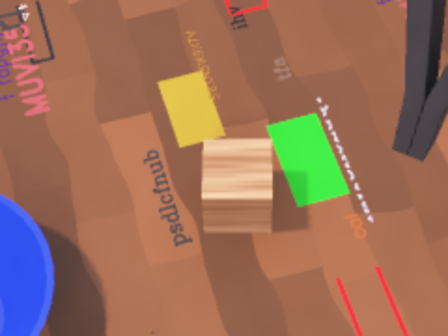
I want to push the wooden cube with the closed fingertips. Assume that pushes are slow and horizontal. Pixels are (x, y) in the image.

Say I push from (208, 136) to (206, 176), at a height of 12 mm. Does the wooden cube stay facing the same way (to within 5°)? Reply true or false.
false

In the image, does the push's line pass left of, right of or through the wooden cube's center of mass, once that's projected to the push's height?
Left of it
